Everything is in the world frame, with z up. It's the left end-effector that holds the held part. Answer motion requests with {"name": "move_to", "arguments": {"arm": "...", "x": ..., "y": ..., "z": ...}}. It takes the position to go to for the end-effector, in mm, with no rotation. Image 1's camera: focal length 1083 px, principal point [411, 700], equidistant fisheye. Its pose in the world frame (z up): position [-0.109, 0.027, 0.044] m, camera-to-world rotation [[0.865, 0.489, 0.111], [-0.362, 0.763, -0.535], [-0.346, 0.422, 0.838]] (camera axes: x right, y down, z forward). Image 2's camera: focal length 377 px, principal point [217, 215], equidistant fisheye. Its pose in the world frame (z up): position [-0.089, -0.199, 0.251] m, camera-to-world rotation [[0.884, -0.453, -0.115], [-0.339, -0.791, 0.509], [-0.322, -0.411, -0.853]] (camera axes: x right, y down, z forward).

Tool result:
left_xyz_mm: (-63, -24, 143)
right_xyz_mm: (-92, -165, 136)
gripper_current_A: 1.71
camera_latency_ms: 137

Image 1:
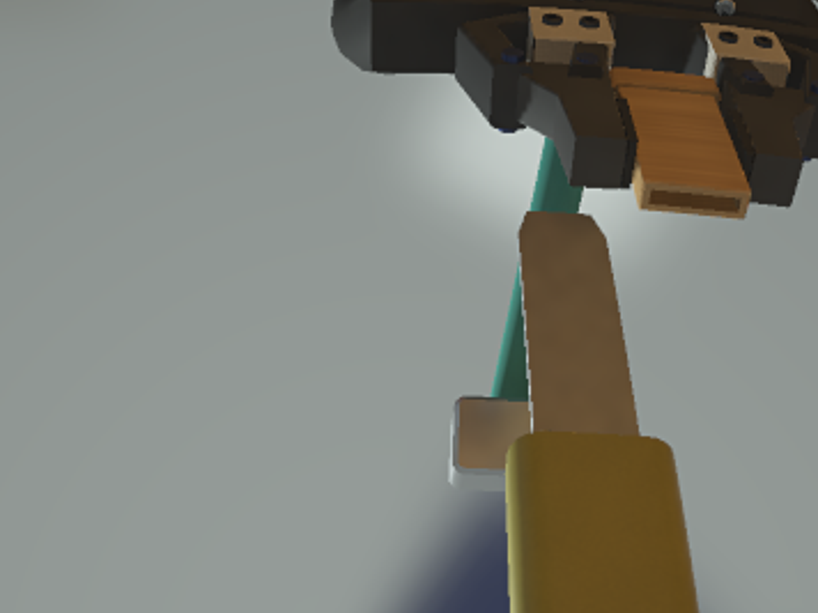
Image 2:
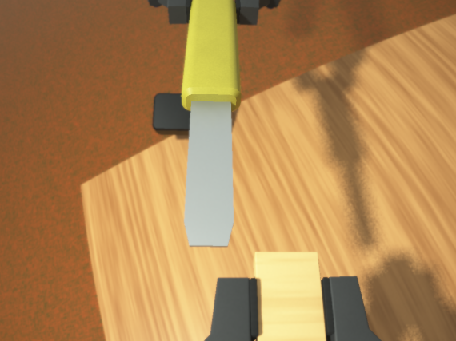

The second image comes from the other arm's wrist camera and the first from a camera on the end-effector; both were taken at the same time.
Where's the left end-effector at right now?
(-63, -24, 143)
